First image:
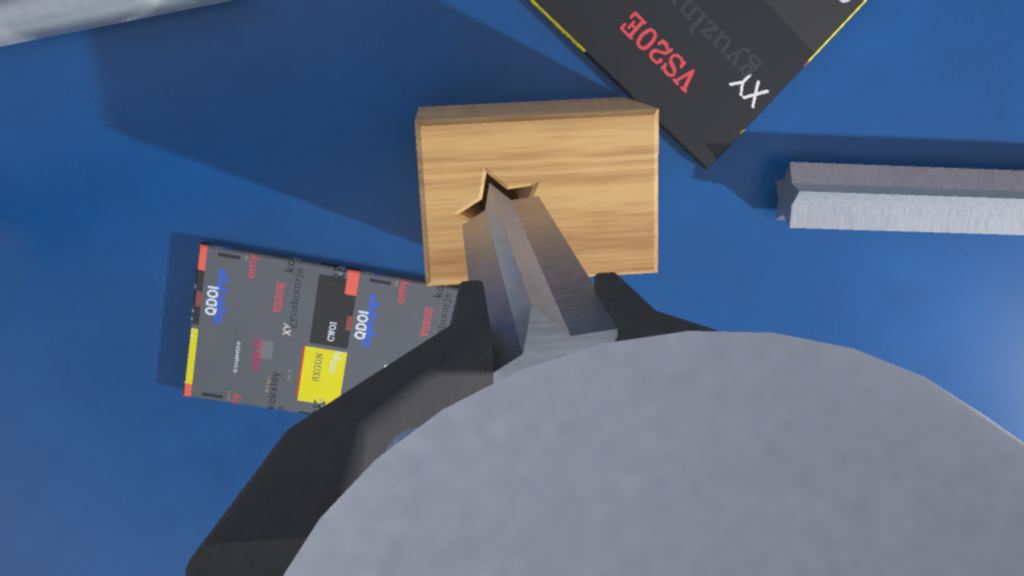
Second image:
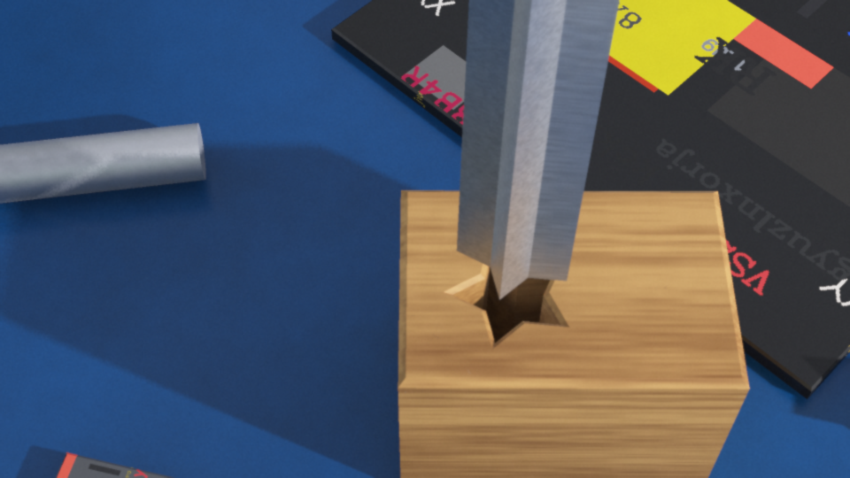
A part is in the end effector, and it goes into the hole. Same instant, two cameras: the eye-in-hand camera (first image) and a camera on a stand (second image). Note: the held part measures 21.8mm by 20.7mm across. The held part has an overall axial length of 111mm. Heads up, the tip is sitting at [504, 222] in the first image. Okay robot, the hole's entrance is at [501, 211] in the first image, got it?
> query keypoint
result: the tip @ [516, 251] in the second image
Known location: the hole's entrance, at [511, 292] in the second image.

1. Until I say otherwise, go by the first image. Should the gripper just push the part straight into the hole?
Yes. It's lined up and straight, so slide it straight in.
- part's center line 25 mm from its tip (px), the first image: [512, 243]
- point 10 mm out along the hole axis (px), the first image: [503, 218]
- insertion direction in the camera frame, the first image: [-0.07, -0.27, 0.96]
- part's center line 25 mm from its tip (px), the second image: [525, 172]
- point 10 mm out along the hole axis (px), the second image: [514, 265]
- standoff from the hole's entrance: 15.0 mm
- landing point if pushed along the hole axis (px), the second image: [511, 292]
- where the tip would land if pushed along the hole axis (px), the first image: [501, 212]
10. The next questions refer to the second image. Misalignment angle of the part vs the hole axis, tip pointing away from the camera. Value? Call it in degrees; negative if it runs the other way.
0.0
